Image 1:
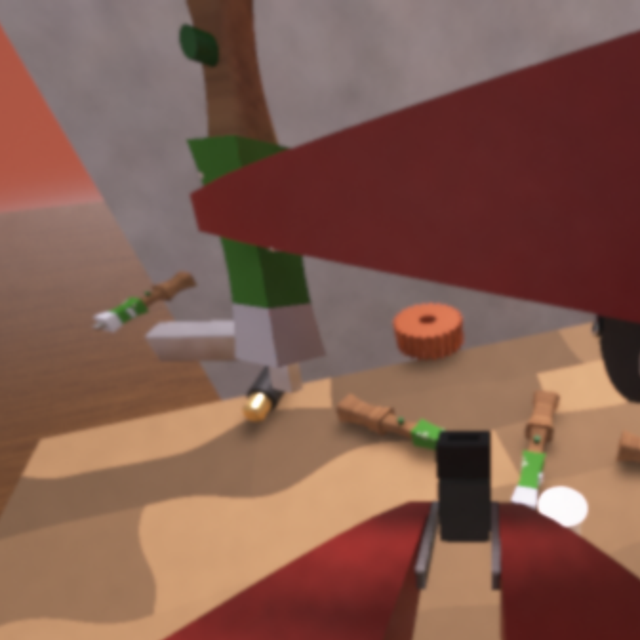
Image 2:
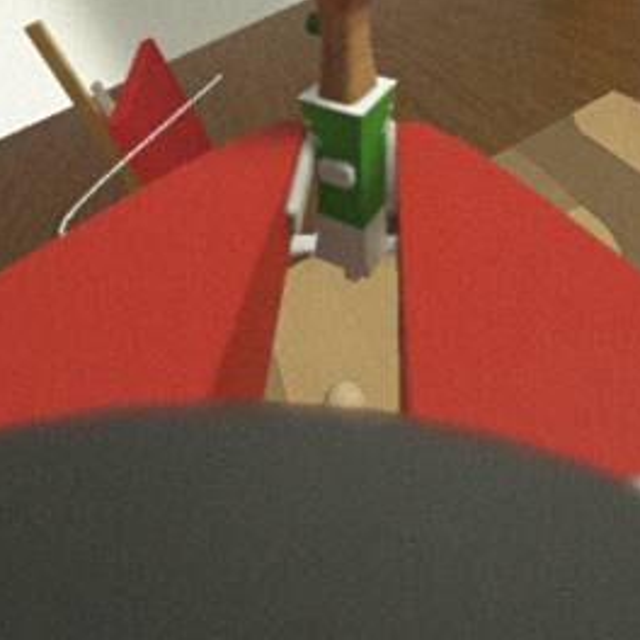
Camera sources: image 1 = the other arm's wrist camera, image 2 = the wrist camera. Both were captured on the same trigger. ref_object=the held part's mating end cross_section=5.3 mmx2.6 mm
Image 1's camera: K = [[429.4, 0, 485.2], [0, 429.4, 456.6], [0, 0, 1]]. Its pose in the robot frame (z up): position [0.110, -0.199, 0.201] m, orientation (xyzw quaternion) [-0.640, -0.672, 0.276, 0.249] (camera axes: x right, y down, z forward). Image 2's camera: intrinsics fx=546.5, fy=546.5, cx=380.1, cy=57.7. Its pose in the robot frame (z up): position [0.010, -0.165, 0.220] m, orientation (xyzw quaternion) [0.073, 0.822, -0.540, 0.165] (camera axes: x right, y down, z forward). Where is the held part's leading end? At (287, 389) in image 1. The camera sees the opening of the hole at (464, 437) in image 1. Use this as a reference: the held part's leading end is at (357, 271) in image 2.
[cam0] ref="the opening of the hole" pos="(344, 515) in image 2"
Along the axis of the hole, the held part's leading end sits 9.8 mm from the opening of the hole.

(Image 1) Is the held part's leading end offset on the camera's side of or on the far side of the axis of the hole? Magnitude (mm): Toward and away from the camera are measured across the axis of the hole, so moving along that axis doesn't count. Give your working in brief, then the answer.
Image 1: tip at (287, 389), hole at (464, 437)
Image 2: tip at (357, 271), hole at (344, 515)
Let g be the gap along the axis, d the offset away from image 1's camera, and s the offset to the right in image 1
s ≈ -32.8 mm
In image 1 it looks 9.9 mm out along the axis: 0.92 g + 0.38 d + 0.08 s = 9.9
In image 2 it looks 3.6 mm across the axis (right is positive): 0.99 d + 0.16 s = 3.6
Solving: g = 9.9 mm, d = 8.9 mm
=> 8.9 mm to the far side
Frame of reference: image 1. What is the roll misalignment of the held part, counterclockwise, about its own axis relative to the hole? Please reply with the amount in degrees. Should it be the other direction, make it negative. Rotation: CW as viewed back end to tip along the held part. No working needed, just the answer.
-27
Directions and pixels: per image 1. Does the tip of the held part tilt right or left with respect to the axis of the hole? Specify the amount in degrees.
2° left
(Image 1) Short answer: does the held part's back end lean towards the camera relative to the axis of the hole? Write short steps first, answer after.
Tip at (287, 389)
50 mm back along its center line: (227, 47)
If it were straight, that would be at (220, 51)
The difference has a component of 6.7 px towards the camera
At about 3.51 px/mm, that's 6.7 / 3.51 = 1.9 mm
Its back end leans asin(1.9 / 50) = 2° that way, so its tip points away from the camera
=> Yes
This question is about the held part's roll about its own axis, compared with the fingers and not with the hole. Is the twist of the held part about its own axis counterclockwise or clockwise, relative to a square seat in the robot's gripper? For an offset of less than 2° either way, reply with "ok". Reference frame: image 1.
Clockwise
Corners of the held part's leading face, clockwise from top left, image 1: (272, 388), (284, 385), (303, 389), (291, 393)
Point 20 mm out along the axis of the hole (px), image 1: (462, 336)
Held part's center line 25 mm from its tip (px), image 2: (352, 161)
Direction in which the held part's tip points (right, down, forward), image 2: [0.02, 0.90, 0.44]
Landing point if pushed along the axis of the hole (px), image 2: (358, 309)
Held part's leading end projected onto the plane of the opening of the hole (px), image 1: (297, 435)
